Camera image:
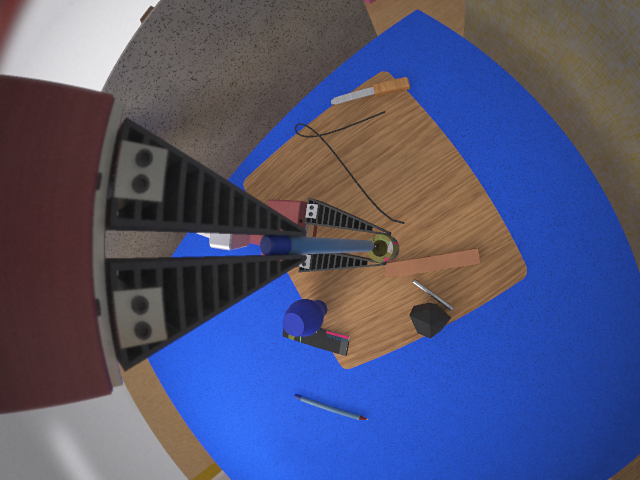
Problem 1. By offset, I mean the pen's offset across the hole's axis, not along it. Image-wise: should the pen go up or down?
Down
